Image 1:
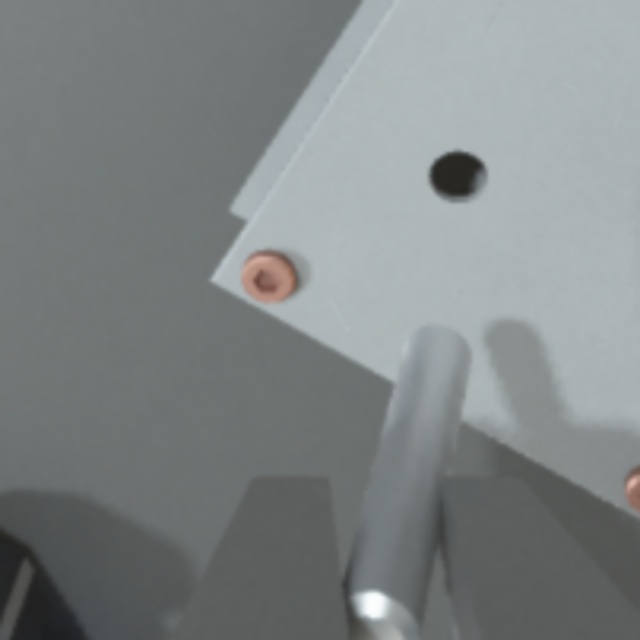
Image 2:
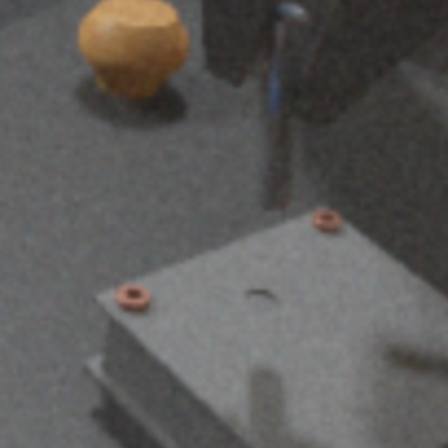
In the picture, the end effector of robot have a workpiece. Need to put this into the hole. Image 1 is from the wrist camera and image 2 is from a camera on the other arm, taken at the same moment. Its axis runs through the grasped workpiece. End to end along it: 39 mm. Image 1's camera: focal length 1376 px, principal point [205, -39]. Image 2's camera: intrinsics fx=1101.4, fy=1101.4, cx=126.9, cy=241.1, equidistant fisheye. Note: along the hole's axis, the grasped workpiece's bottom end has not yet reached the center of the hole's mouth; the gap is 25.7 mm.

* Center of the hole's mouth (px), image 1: [458, 177]
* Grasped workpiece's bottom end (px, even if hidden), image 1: [439, 347]
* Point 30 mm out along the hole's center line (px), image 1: [464, 324]
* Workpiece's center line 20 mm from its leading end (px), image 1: [410, 477]
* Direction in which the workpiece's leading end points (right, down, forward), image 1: [0.28, -0.33, 0.90]
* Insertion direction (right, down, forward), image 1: [0.15, -0.34, 0.93]
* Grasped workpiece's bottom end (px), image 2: [271, 206]
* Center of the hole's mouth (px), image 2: [262, 300]
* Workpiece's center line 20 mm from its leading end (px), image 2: [280, 109]
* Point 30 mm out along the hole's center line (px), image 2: [295, 176]
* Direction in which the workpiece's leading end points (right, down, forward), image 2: [-0.01, 0.84, 0.55]
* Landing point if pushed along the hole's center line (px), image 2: [244, 312]
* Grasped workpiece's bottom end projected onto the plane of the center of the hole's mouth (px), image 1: [438, 219]
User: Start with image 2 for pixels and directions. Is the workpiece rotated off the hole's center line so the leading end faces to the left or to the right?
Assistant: Right
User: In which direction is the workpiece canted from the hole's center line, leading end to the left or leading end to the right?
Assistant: Right
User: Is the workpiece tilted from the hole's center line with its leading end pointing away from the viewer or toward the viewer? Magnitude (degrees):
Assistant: 1° toward
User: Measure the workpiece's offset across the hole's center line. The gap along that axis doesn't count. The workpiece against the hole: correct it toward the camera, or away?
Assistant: away
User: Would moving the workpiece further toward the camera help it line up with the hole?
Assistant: No
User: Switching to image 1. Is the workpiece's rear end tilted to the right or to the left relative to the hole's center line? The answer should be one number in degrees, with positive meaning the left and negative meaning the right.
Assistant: 8
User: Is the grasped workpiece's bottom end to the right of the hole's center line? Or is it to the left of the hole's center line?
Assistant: Left
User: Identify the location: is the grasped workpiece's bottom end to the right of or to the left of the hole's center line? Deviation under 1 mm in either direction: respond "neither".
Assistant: Left
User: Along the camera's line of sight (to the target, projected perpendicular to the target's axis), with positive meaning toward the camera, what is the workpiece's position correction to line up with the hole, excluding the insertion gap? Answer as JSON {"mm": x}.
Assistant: {"mm": 5.7}
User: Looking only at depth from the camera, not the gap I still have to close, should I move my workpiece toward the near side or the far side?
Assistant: Toward the near side.
